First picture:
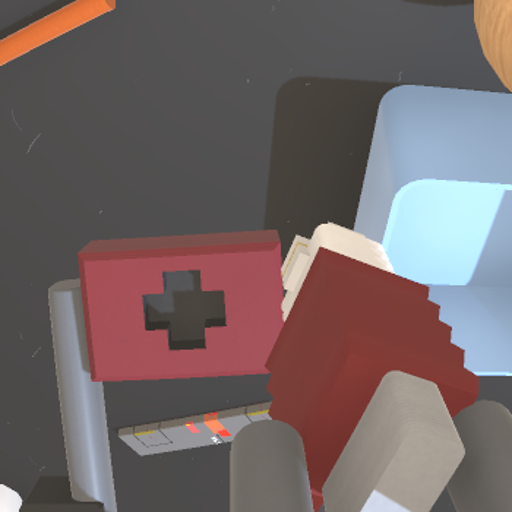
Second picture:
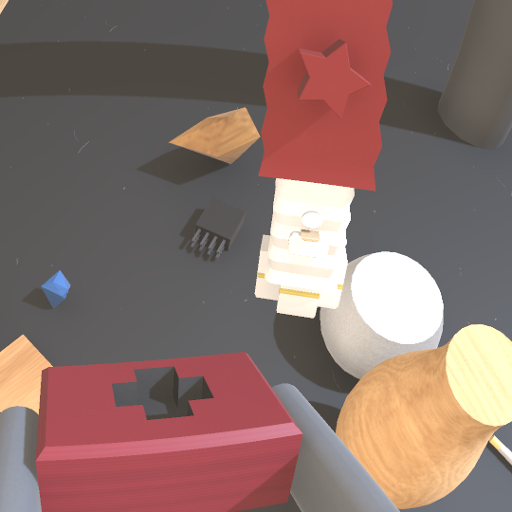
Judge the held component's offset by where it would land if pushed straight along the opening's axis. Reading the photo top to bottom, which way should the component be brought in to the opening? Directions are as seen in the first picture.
Toward the bottom
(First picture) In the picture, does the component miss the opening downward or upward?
It misses upward in the picture.
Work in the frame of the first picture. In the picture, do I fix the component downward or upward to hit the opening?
Fix it downward in the picture.
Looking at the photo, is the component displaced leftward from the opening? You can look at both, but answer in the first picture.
No
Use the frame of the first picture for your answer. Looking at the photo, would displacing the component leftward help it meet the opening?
Yes
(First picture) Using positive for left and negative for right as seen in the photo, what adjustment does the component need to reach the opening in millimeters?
+26.8 mm
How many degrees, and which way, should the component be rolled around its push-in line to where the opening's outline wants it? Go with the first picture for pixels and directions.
25.2° counterclockwise.
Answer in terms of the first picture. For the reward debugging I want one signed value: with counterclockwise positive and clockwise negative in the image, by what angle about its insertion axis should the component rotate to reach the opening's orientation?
25.2°
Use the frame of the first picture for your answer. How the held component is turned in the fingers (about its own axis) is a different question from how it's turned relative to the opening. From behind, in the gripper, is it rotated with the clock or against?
with
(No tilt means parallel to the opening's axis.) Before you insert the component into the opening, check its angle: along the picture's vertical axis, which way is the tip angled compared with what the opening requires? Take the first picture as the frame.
Up
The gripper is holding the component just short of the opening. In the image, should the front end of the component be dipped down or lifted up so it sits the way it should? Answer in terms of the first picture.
down
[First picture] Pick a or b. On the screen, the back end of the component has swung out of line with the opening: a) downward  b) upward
a
